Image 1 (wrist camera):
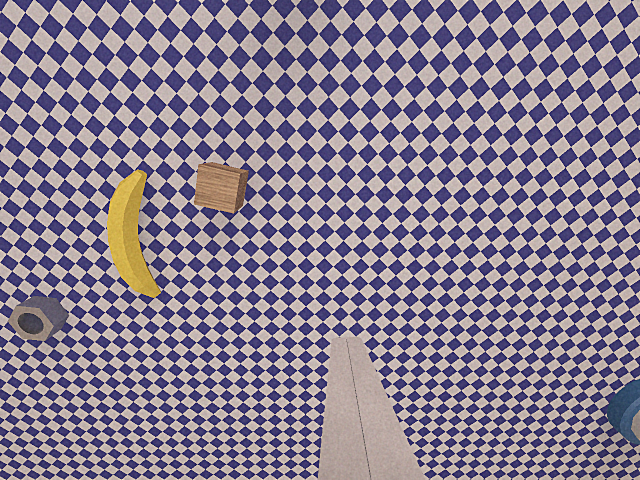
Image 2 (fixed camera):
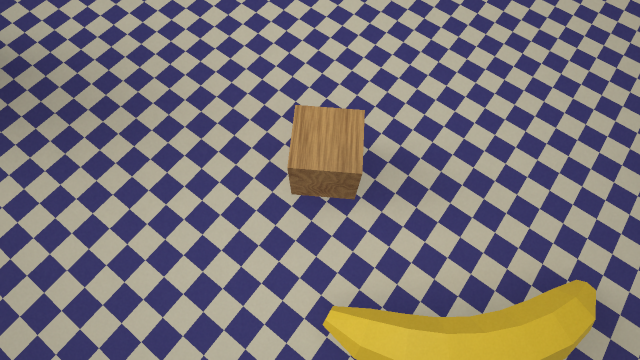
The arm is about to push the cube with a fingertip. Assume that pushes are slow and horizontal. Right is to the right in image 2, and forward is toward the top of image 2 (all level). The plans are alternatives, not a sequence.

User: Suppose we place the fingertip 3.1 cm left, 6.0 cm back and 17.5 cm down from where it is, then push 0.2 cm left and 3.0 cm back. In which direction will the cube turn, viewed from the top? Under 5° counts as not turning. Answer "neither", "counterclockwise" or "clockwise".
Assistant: counterclockwise

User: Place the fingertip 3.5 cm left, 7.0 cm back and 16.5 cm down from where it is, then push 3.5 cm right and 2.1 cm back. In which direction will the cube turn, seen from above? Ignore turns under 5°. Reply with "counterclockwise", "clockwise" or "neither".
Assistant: clockwise

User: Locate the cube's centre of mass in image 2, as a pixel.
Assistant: (326, 154)

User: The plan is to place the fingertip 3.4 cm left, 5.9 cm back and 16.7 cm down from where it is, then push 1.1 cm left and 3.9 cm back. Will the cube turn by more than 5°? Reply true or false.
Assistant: true

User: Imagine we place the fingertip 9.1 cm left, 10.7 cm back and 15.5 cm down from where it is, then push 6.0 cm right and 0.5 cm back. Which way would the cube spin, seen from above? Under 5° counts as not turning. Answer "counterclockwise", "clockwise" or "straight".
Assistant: counterclockwise

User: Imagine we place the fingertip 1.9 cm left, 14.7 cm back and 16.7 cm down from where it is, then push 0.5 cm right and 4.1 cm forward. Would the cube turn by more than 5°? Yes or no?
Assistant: Yes

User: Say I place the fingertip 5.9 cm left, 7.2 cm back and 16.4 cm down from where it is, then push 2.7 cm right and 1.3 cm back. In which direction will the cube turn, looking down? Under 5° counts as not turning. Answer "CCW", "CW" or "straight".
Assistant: CW

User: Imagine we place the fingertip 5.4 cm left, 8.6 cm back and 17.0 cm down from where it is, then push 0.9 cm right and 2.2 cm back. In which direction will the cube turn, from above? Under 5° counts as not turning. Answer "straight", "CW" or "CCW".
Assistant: CCW
